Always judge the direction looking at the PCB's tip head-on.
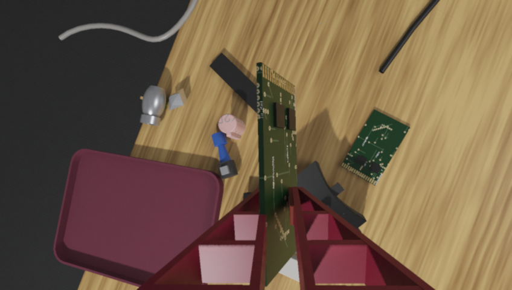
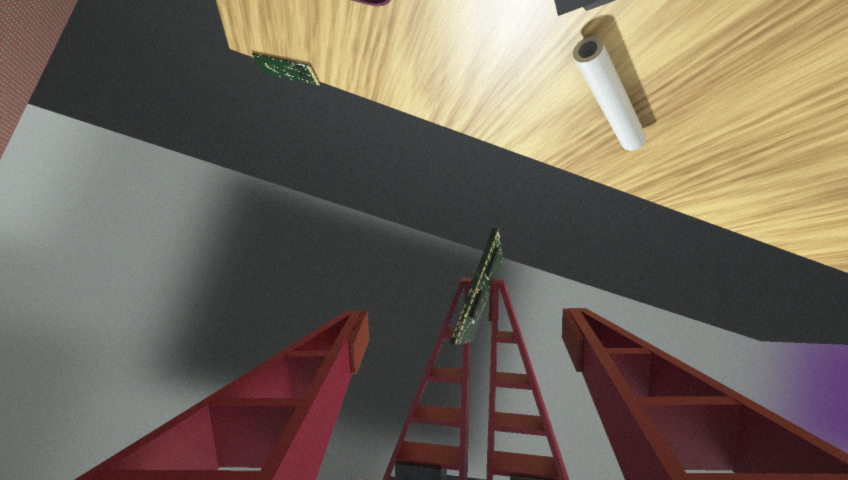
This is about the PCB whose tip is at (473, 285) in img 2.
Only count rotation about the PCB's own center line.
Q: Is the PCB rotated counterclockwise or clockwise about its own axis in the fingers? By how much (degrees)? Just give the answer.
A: 17.7° clockwise

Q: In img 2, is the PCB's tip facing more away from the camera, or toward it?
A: toward

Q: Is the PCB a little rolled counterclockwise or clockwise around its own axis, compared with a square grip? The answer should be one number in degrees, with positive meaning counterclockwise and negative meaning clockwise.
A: -17.7
